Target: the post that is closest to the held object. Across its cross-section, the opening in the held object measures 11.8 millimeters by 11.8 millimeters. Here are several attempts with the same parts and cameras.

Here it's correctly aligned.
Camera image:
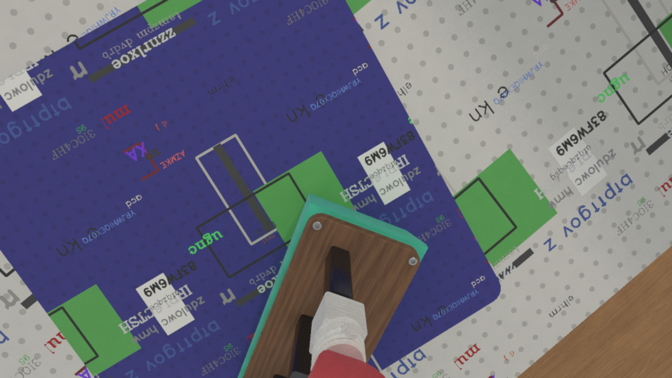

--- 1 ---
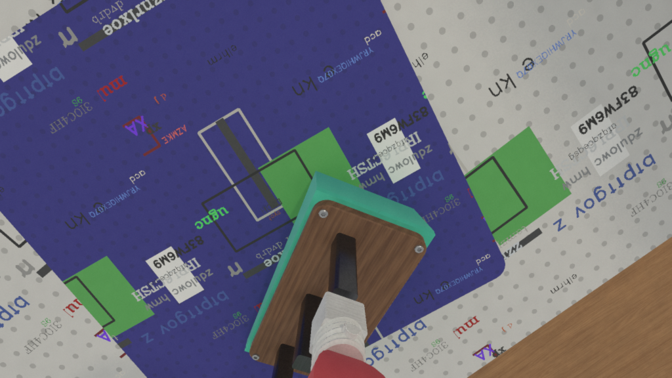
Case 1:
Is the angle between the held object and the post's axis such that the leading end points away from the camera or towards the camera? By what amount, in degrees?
away, 9 degrees

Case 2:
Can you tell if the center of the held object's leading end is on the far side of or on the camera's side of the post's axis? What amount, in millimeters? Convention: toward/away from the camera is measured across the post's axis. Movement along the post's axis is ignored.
camera's side, 0.6 mm

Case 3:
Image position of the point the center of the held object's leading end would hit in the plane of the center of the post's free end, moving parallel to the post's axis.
(338, 298)

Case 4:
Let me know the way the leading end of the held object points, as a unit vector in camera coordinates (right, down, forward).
[0.00, -0.31, 0.95]

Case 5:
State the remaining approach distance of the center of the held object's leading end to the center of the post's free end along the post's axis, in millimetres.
8.8 mm

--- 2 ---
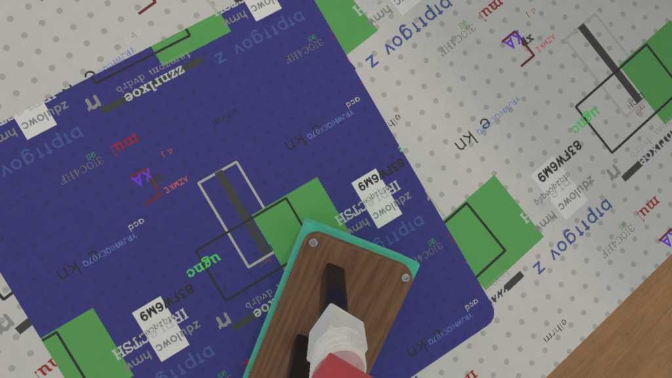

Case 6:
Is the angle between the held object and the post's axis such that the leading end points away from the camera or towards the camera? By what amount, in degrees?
0 degrees

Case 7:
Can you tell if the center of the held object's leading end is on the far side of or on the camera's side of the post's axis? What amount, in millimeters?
far side, 1.2 mm

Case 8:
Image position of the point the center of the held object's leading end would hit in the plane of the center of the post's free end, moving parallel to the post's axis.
(336, 315)

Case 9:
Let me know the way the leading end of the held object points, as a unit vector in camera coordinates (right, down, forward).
[-0.01, -0.19, 0.98]

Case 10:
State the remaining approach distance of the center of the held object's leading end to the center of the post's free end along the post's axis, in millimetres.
10.5 mm
